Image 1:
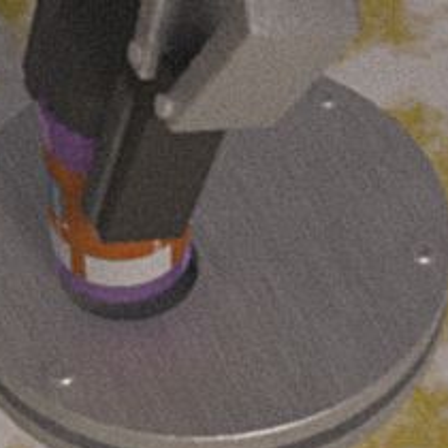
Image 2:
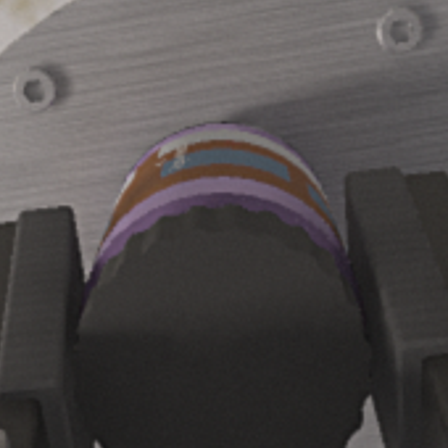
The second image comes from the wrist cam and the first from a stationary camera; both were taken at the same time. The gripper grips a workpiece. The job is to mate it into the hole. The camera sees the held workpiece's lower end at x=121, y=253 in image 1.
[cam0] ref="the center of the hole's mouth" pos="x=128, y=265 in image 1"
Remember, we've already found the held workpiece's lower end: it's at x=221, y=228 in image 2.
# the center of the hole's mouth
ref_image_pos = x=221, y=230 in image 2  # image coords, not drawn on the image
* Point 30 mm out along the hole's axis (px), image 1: x=123, y=178
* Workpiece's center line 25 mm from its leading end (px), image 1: x=118, y=182
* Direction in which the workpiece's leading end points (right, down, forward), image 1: [0.01, 0.53, 0.85]
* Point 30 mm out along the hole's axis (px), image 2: x=227, y=280
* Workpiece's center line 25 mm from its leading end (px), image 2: x=221, y=270
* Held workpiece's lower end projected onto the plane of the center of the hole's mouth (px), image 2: x=220, y=221
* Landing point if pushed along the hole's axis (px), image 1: x=122, y=267
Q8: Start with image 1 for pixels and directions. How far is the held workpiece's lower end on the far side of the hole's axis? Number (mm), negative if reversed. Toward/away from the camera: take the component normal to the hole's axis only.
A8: 0
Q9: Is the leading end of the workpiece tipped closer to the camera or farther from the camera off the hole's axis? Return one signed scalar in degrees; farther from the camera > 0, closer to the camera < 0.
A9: 1
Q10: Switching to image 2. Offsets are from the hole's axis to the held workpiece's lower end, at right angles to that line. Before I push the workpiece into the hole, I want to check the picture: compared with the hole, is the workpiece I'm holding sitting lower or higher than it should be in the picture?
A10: higher
